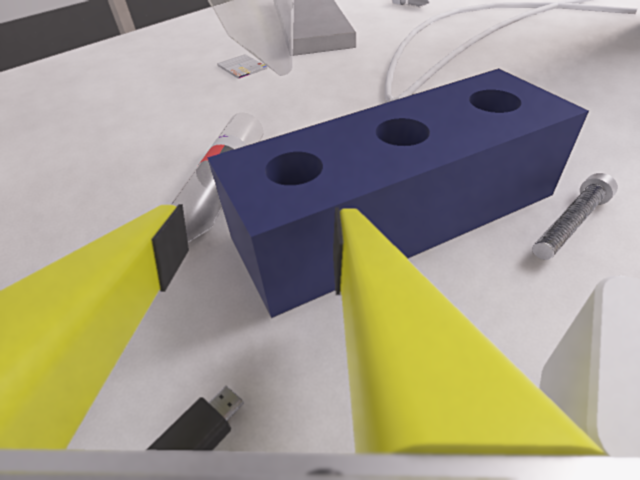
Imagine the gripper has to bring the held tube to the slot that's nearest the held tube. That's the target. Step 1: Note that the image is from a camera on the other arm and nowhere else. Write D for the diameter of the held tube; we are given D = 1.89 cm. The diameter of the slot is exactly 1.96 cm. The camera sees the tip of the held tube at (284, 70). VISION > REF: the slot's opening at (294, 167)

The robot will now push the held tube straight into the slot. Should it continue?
No. Tilt the held tube's upper end 17° to the right and 12° further from the camera, pivoting on its leading end. Shift the held tube 0.8 mm to the left and 3.6 mm nearer to the camera. Then slide it straight in.
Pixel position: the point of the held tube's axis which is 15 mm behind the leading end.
(262, 22)
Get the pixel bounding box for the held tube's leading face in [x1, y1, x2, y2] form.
[277, 64, 292, 75]
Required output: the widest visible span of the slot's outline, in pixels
58 px
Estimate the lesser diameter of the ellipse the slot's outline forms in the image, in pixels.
34 px
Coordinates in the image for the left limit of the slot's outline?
(264, 171)
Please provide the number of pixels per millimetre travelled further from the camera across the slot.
1.7
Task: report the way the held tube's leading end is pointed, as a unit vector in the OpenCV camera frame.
[0.32, 0.48, 0.82]
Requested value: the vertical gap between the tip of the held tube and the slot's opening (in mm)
31.4 mm
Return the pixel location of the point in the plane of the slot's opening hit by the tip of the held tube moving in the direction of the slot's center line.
(295, 161)
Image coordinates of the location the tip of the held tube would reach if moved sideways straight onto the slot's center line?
(282, 75)
